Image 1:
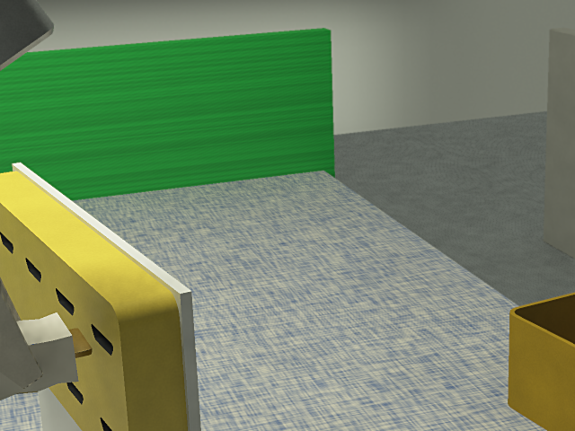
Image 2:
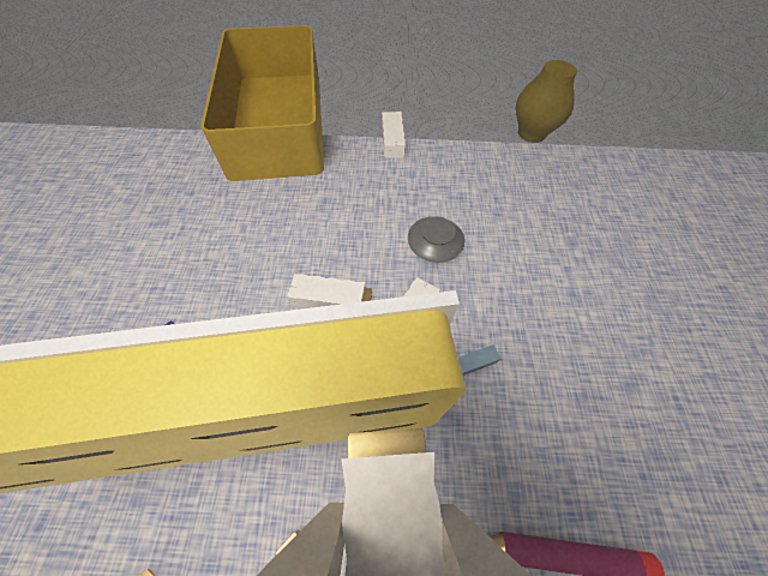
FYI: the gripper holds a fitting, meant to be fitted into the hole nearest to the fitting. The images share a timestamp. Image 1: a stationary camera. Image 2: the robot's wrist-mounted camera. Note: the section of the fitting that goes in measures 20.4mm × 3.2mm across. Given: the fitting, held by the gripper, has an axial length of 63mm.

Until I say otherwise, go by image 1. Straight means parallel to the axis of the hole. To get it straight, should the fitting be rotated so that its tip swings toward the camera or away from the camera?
Away from the camera

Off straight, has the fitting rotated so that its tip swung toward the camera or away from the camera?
Toward the camera

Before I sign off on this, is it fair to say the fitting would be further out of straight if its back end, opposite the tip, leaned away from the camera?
Yes

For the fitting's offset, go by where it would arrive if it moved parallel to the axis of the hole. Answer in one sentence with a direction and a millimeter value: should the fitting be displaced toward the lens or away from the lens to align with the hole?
It should be displaced 1.8 mm toward the lens.

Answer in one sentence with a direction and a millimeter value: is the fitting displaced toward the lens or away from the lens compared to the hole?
It is displaced 1.8 mm away from the lens.

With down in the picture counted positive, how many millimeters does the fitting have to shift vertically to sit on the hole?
0.8 mm

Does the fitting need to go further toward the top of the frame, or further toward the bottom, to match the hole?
Further toward the bottom

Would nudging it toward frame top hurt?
Yes
